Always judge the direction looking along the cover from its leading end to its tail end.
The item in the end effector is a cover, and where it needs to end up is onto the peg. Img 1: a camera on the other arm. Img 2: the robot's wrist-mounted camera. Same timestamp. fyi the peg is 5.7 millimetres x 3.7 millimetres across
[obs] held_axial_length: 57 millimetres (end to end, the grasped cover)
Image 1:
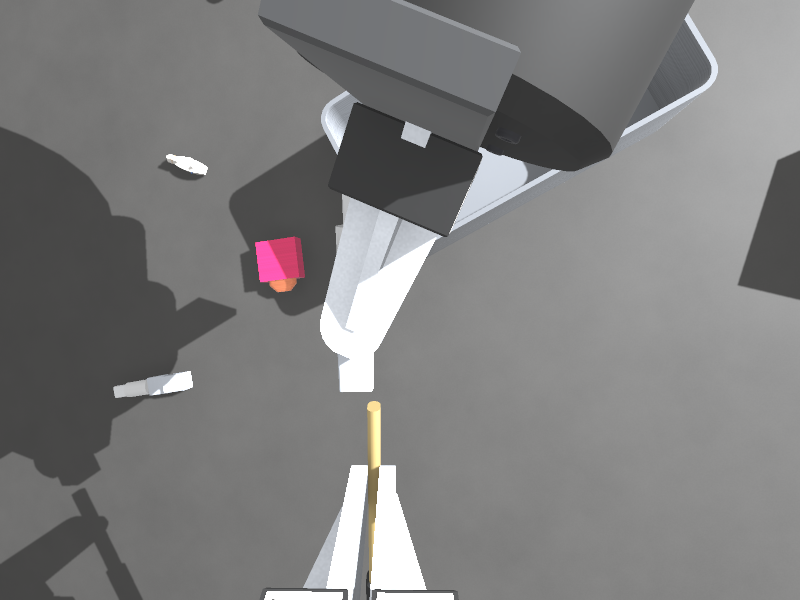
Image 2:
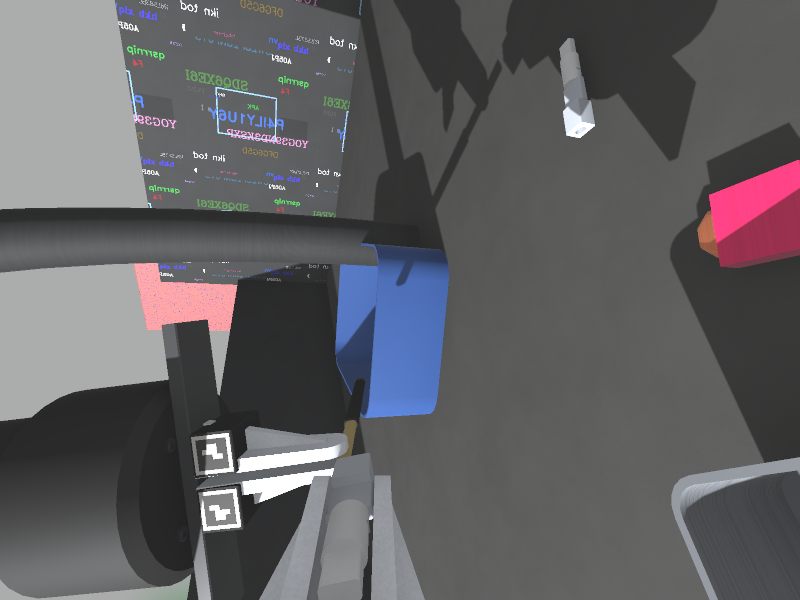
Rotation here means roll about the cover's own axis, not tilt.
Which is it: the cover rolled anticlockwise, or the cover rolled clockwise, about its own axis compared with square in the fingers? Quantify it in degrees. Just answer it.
11° clockwise
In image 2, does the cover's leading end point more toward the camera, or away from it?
away
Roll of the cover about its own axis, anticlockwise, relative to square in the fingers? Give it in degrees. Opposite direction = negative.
-11
